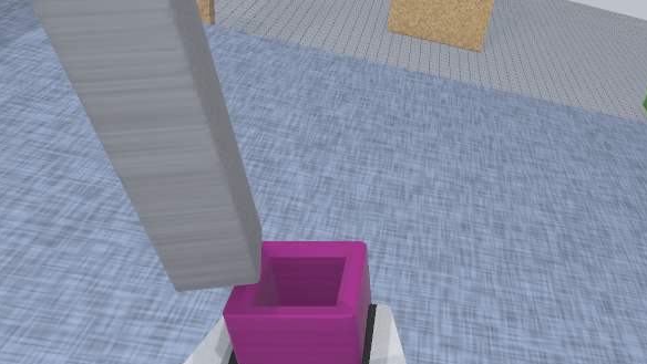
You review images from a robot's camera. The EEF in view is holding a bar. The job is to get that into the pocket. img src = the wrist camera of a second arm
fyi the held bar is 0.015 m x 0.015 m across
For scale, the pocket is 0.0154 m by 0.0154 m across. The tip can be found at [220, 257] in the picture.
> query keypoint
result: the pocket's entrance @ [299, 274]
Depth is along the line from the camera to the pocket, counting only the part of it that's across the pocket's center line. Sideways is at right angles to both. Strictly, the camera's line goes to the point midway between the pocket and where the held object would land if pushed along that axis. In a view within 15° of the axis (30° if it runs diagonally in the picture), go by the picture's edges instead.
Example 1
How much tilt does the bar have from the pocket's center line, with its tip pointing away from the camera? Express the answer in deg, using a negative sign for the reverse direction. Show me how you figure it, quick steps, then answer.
If it were straight, the bar would be seen about 57° from end-on
It's seen about 47° from end-on
Its rear end leans 57 - 47 = 10° toward the camera, so its tip points away from the camera
So: +10
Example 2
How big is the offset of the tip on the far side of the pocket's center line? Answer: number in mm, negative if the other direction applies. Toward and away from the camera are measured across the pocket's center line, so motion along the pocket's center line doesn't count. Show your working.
Tip at [220, 257], pocket at [299, 274]
Gap along the axis ≈ 2.5 mm
Pushed straight in, it lands at [223, 268]
Its miss has a component of 22.1 px away from the camera
Scale that way ≈ 3.06 px/mm
Offset = 22.1 / 3.06 = 7.2 mm
So: +7.2
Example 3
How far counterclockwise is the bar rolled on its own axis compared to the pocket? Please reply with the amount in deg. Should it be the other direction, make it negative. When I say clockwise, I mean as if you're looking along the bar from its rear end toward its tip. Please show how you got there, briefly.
Across its tip, its midline runs from [179, 262] to [261, 253]
Matched to the pocket, that would run from [180, 257] to [260, 258]
So it's rolled about 10° counterclockwise
So: +10
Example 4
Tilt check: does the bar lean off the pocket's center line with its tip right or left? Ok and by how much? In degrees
right, 3°
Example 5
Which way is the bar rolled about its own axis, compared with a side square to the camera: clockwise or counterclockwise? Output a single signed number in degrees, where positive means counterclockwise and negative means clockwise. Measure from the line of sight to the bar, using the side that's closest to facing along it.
-18
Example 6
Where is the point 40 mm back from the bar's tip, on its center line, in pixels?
[142, 54]
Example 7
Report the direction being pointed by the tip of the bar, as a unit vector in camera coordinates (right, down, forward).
[-0.02, 0.66, 0.75]
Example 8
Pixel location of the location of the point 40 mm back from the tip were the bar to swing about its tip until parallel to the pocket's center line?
[156, 34]
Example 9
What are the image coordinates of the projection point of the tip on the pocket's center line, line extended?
[297, 264]
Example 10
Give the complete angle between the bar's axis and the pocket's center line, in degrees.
11°
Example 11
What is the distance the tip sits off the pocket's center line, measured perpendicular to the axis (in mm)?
15.1 mm
